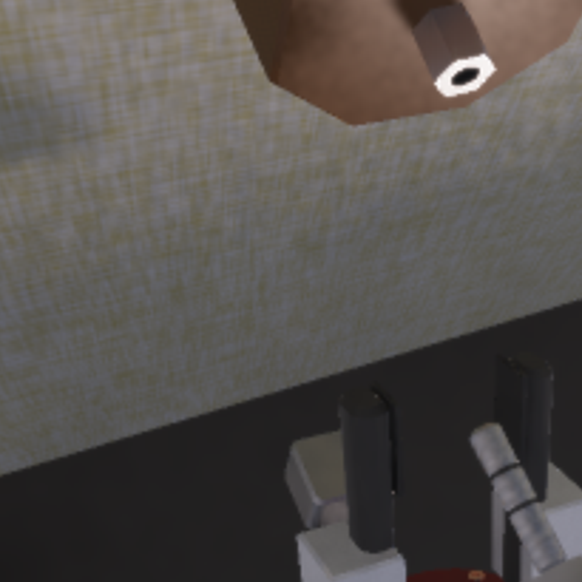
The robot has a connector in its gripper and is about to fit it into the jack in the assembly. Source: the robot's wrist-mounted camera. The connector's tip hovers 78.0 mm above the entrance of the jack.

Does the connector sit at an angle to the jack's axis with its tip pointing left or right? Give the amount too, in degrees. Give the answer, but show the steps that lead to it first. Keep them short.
Tip at (482, 428)
30 mm back along its center line: (554, 568)
If it were straight, that would be at (547, 572)
The difference has a component of 8.3 px right
At about 5.33 px/mm, that's 8.3 / 5.33 = 1.6 mm
Its rear end leans asin(1.6 / 30) = 3° that way, so its tip points left
=> left, 3°

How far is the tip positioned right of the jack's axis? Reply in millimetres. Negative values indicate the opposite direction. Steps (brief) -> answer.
Tip at (482, 428), jack at (465, 76)
Gap along the axis ≈ 78.0 mm
Pushed straight in, it lands at (321, 66)
Its miss has a component of 126.7 px left
Scale that way ≈ 4.83 px/mm
Offset = 126.7 / 4.83 = 26.2 mm
=> -26.2

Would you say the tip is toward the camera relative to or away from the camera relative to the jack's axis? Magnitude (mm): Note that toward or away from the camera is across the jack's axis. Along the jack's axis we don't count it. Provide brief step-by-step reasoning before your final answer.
Tip at (482, 428), jack at (465, 76)
Gap along the axis ≈ 78.0 mm
Pushed straight in, it lands at (321, 66)
Its miss has a component of 66.9 px toward the camera
Scale that way ≈ 2.62 px/mm
Offset = 66.9 / 2.62 = 25.5 mm
=> toward, 25.5 mm

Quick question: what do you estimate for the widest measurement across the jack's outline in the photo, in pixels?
32 px

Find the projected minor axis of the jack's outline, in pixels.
16 px

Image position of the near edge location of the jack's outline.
(462, 68)

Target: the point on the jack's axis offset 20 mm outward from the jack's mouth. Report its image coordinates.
(502, 157)
